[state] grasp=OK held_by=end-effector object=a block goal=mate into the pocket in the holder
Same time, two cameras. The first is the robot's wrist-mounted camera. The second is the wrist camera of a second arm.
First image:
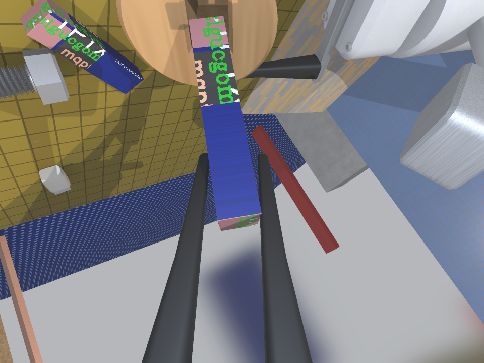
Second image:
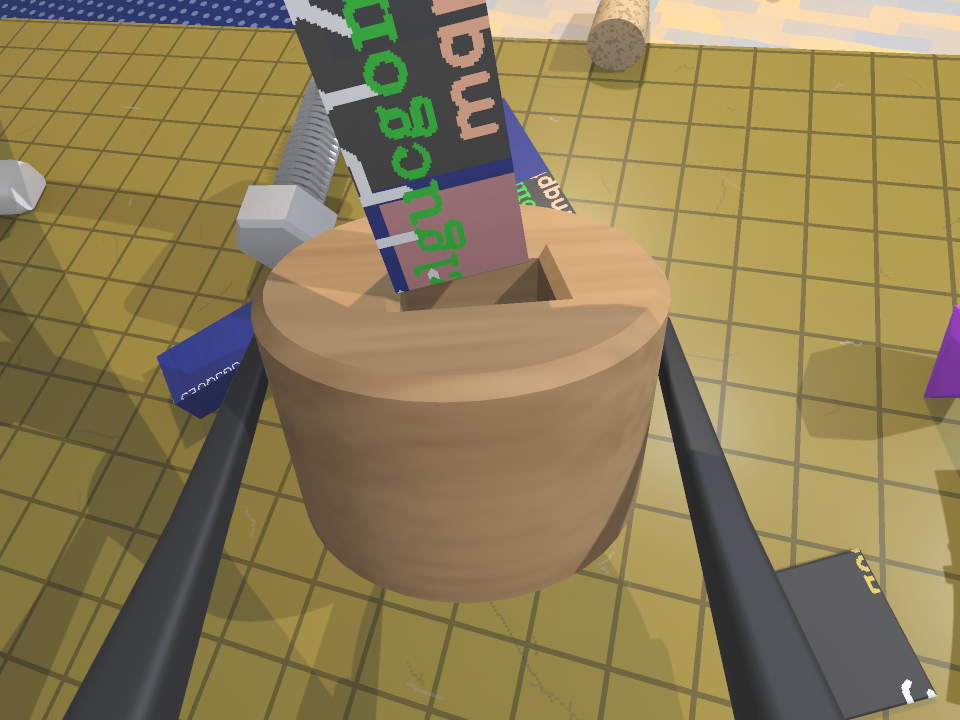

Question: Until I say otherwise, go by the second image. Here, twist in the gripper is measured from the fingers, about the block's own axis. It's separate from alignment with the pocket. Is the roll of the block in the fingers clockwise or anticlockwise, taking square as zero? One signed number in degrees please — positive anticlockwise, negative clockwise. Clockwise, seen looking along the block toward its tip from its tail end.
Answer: -1

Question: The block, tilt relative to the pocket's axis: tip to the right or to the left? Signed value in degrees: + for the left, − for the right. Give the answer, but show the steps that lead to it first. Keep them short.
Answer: Tip at (457, 253)
30 mm back along its center line: (406, 61)
If it were straight, that would be at (445, 47)
The difference has a component of 38.4 px to the left
At about 7.58 px/mm, that's 38.4 / 7.58 = 5.1 mm
Its tail end leans asin(5.1 / 30) = 10° that way, so its tip points to the right
Answer: -10

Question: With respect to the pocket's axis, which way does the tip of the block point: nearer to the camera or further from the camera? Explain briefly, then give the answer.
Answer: If it were straight, the block would be seen about 67° from end-on
It's seen about 57° from end-on
Its tail end leans 67 - 57 = 10° nearer to the camera, so its tip points further from the camera
Answer: Further
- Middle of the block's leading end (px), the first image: (208, 37)
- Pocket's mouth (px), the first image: (208, 26)
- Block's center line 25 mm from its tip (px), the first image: (216, 83)
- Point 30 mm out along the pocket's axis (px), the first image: (203, 72)
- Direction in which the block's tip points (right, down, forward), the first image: [-0.17, -0.93, 0.31]
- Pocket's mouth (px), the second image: (474, 274)
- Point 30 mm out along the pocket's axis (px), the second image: (466, 80)
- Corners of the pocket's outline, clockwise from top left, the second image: (400, 257), (538, 248), (559, 294), (398, 306)
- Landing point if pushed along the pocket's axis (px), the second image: (459, 276)
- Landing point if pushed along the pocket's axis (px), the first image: (208, 31)

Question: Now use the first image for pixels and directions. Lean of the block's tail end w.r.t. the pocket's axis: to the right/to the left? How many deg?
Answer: 12° right
